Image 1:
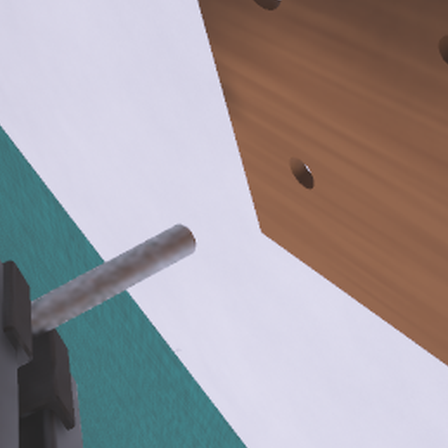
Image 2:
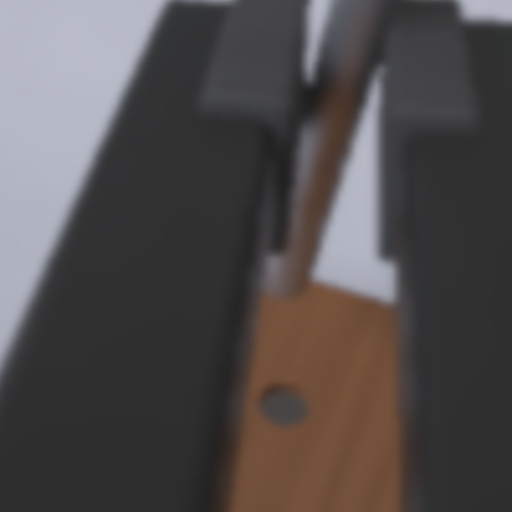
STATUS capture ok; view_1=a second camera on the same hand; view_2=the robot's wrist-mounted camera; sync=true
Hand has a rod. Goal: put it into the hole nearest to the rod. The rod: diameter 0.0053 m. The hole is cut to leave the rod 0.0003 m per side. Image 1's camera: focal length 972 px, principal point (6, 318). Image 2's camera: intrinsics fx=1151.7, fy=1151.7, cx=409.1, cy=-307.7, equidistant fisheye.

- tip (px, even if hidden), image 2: (284, 280)
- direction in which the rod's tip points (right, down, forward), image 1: [0.87, -0.46, 0.16]
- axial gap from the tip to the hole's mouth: 1.91 cm
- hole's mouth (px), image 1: (301, 173)
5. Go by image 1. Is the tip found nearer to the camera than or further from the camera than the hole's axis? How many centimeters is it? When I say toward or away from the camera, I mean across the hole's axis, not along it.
0.49 cm further
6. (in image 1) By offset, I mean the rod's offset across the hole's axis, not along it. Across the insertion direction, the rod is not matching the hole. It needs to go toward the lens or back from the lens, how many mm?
Toward the lens, 4.9 mm.
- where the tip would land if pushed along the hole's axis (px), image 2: (279, 366)
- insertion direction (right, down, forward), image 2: [-0.11, 0.88, 0.46]
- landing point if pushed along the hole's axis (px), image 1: (285, 172)
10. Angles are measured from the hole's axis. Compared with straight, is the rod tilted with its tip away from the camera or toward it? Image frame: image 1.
It's tilted with its tip away from the camera.
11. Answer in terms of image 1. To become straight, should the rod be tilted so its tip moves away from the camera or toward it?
It should be tilted so its tip moves toward the camera.
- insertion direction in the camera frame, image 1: [0.83, -0.55, 0.09]
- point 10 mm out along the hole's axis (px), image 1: (249, 207)
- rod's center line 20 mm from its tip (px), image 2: (315, 171)
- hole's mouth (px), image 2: (284, 404)
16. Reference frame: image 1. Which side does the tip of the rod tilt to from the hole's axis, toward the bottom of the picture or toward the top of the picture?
down
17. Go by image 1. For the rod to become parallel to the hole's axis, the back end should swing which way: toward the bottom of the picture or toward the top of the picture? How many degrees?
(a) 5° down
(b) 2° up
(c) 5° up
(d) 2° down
a
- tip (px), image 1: (188, 236)
